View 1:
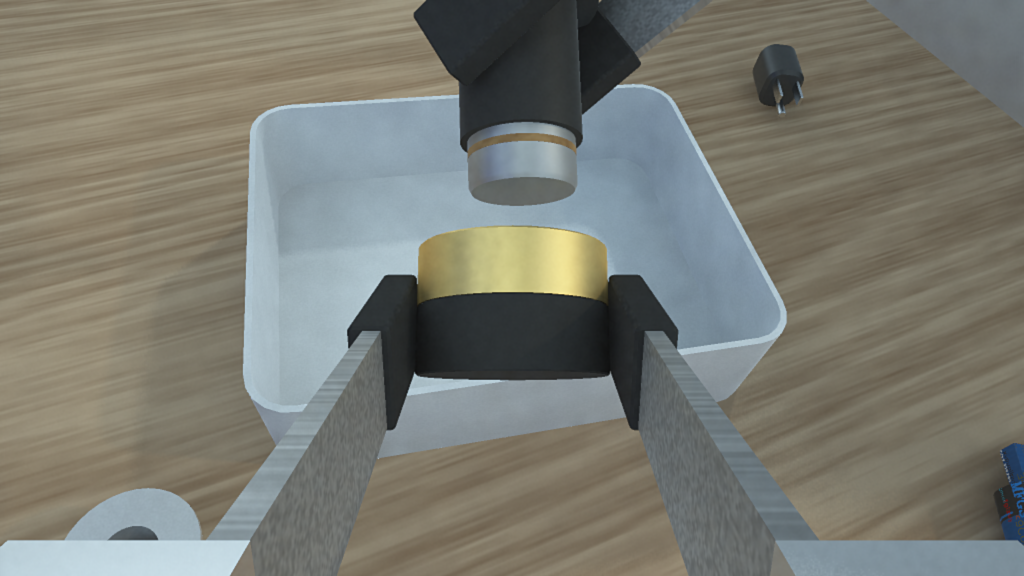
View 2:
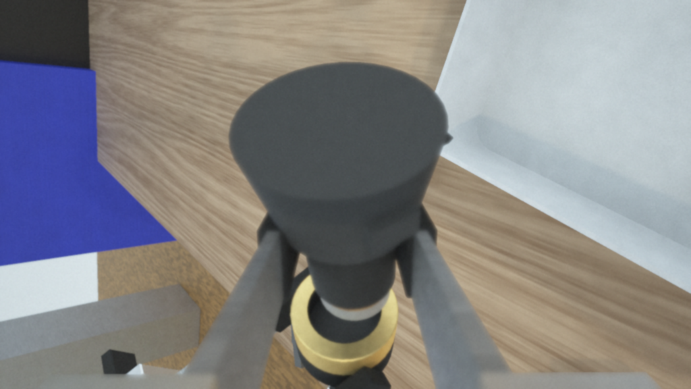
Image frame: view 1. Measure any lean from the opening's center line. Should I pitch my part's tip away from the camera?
No.
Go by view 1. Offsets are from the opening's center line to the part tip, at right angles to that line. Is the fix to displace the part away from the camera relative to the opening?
No
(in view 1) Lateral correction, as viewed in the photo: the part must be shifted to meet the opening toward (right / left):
Left
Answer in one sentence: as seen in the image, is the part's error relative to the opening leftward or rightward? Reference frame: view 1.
Its error is rightward.
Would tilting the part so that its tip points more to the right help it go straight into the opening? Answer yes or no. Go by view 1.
no
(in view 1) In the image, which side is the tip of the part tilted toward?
Right
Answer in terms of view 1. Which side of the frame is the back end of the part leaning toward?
Left
